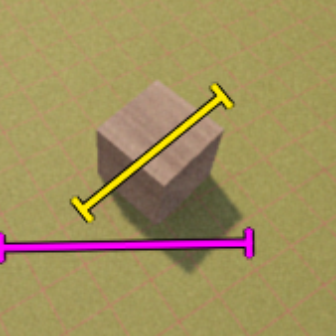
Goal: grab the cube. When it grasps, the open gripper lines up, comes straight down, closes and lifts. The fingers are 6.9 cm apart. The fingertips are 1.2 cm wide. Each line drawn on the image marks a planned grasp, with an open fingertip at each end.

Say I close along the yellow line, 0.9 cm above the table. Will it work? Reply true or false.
true
